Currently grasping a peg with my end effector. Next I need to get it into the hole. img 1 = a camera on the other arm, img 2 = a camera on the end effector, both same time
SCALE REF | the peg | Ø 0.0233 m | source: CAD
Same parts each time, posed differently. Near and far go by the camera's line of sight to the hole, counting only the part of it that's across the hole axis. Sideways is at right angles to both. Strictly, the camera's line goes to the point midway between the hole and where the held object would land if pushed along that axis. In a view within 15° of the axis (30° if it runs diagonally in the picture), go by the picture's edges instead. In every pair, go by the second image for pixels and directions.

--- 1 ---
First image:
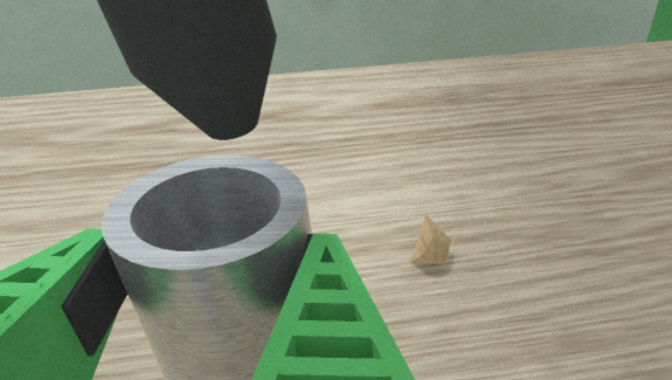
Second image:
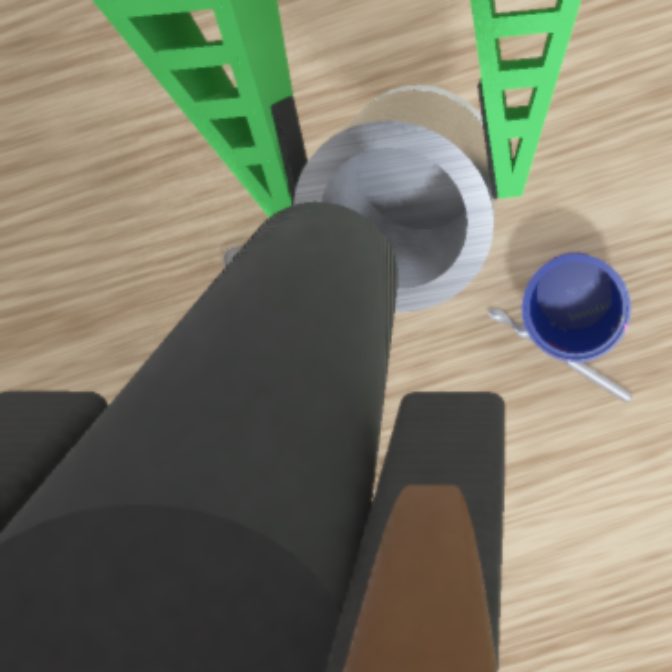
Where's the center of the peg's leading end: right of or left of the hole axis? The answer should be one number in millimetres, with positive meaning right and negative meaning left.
-6.5
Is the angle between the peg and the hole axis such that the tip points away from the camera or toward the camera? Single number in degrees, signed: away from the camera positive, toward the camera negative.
6
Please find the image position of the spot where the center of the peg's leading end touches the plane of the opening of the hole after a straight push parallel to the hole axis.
(350, 225)

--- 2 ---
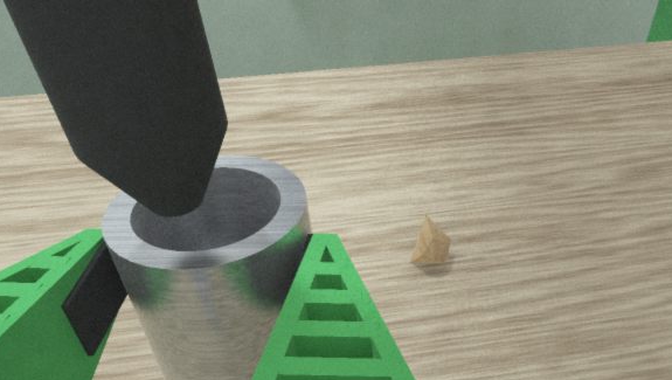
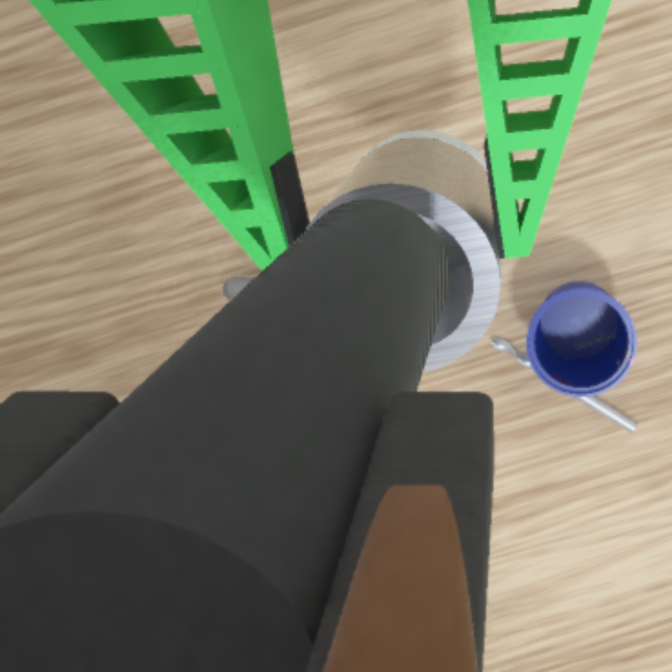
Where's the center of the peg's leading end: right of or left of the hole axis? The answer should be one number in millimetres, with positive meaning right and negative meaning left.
-3.7
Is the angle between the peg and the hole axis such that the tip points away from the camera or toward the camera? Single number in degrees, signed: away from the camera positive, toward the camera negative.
3
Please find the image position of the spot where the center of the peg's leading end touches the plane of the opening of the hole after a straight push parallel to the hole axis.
(394, 237)

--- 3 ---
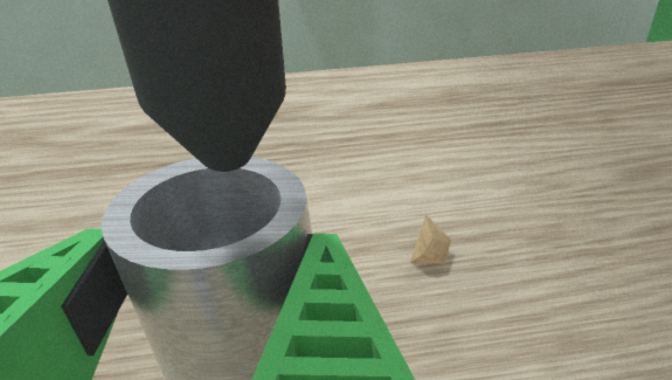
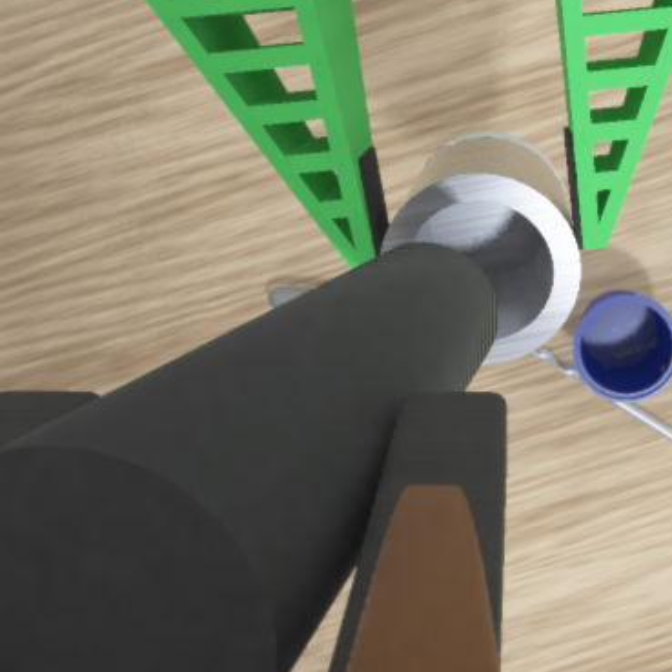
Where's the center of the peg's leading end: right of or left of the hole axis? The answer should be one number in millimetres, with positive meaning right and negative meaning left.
-5.5
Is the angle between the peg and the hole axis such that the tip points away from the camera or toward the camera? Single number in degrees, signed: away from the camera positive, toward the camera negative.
6
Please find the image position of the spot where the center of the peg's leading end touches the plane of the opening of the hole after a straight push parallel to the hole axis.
(449, 277)
